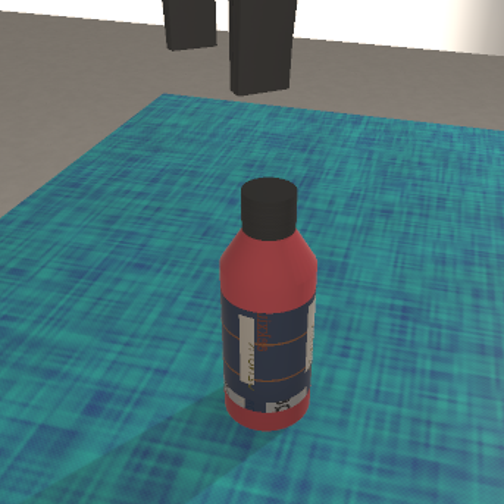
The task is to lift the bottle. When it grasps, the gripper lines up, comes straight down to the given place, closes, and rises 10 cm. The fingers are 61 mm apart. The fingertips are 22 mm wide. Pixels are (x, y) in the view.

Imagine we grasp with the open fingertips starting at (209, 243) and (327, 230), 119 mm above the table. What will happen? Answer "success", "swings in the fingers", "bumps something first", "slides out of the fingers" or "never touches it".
success
